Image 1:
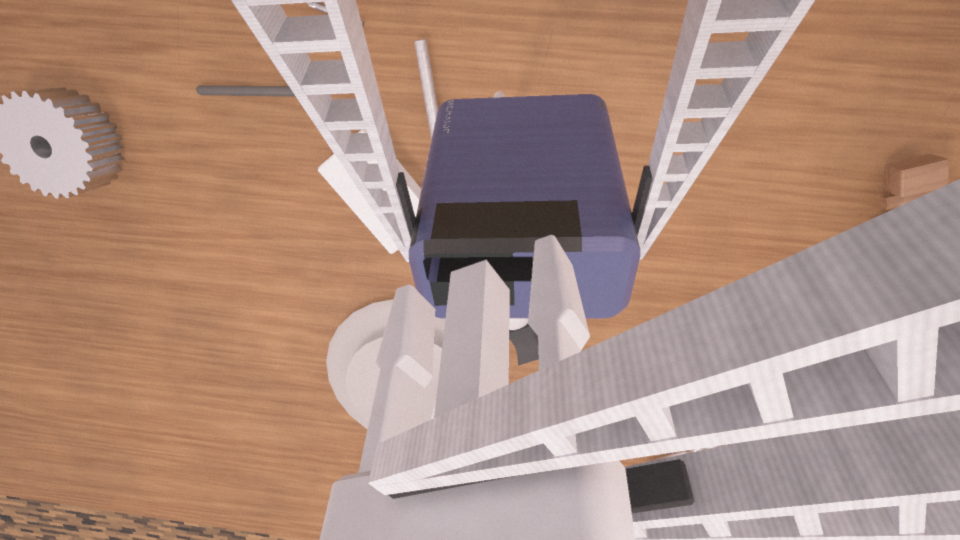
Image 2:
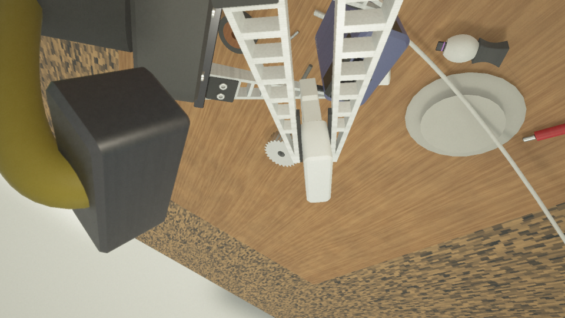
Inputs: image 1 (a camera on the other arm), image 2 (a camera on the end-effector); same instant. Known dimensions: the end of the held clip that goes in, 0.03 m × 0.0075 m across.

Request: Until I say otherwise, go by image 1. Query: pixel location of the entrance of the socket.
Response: (490, 269)
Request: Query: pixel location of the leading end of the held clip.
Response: (480, 278)
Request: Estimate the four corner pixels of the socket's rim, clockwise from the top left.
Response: (421, 257), (559, 256), (557, 281), (427, 282)
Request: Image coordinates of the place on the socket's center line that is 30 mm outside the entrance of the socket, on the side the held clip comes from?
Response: (485, 385)
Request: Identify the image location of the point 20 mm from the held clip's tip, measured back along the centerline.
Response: (473, 398)
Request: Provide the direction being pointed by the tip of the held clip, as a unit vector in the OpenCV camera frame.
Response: [0.05, -0.74, 0.67]
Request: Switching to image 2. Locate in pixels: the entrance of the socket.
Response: (347, 80)
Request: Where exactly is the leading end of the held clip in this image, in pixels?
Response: (308, 100)
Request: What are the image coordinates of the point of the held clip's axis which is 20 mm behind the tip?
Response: (311, 130)
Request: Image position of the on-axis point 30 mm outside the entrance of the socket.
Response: (356, 117)
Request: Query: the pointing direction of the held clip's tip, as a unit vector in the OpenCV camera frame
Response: [-0.04, -0.81, 0.59]
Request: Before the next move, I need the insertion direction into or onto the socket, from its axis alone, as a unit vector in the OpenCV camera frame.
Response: [-0.03, -0.80, 0.59]
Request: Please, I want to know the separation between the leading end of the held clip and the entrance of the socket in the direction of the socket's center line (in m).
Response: 0.0277
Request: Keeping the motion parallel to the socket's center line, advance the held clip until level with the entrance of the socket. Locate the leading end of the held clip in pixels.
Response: (304, 66)
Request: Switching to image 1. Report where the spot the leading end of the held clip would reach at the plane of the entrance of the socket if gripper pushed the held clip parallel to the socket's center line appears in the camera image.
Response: (488, 169)
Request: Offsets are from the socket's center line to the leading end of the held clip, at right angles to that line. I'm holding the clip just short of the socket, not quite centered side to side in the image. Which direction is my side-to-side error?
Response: Leftward.
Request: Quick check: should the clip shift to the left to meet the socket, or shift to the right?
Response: It should shift to the right.
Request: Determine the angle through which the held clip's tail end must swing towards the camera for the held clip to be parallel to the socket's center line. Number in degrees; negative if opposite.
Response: +1
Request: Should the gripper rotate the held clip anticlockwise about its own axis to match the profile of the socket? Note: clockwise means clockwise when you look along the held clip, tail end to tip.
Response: No
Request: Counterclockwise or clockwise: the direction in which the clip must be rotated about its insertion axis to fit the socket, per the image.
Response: clockwise
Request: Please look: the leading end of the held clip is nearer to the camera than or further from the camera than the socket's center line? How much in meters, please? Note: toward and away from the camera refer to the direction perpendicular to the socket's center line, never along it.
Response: 0.0279 m nearer
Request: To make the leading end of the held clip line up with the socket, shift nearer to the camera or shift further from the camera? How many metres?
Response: 0.0279 m further
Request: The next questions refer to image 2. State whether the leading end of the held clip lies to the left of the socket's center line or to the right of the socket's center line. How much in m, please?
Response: 0.0224 m left
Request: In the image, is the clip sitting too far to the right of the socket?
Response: No
